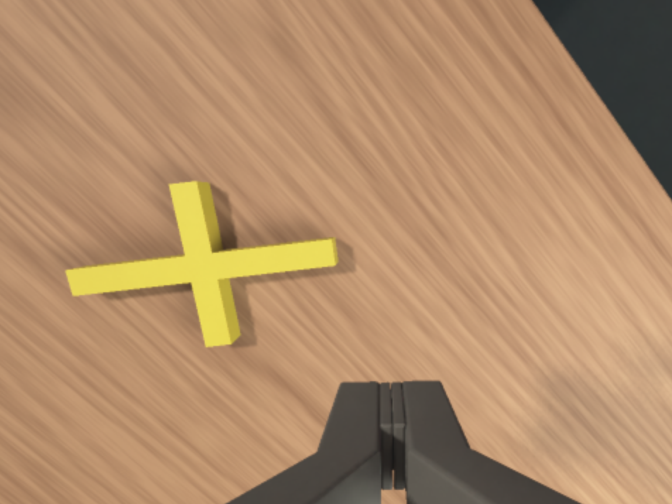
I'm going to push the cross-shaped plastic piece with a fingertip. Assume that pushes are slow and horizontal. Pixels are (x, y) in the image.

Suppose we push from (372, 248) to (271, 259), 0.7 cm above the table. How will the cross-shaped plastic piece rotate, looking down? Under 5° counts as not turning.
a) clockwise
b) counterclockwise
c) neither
c
